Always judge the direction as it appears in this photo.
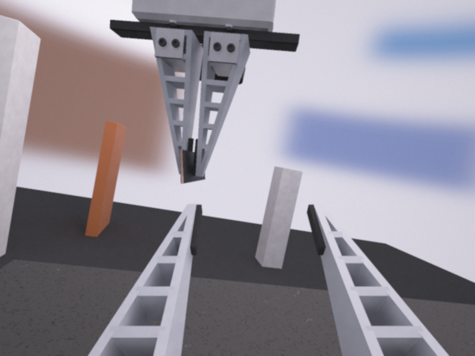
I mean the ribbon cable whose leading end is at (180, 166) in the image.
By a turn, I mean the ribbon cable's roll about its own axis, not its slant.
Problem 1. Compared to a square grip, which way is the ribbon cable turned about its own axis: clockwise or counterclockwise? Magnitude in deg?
Counterclockwise, 9°
